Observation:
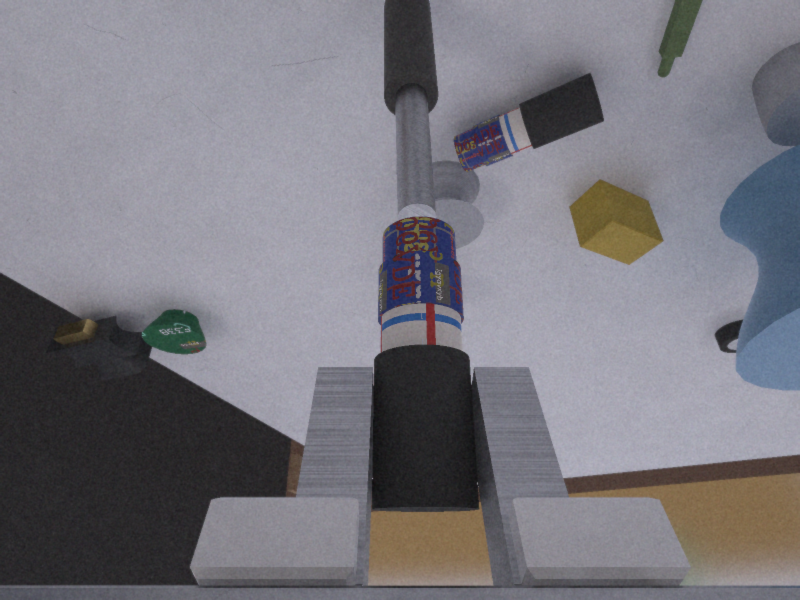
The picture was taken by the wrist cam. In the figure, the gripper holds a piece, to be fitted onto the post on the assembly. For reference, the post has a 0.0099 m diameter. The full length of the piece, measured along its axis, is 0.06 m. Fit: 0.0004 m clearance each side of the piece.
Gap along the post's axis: 11.0 mm
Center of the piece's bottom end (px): [418, 236]
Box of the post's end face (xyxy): [397, 203, 436, 230]
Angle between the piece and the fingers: 29°
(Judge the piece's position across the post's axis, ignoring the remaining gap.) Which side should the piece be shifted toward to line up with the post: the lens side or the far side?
the far side
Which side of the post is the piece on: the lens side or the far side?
the lens side
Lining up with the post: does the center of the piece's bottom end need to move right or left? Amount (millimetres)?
Left, 0.2 mm
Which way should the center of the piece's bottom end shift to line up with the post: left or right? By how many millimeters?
Left, 0.2 mm
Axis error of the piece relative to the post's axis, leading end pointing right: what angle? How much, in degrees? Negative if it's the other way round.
1
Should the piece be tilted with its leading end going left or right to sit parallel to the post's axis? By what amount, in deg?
Left, 1°
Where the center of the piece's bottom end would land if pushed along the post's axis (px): [417, 202]
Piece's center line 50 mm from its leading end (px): [423, 454]
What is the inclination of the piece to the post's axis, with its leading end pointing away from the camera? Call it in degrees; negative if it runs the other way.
-8
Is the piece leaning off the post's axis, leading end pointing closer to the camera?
Yes
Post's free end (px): [416, 217]
